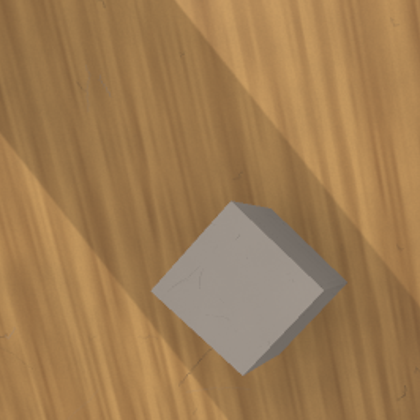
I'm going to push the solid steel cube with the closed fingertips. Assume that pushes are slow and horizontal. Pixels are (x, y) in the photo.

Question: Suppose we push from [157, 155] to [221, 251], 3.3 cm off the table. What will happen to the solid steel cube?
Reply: It slides along with almost no turn.
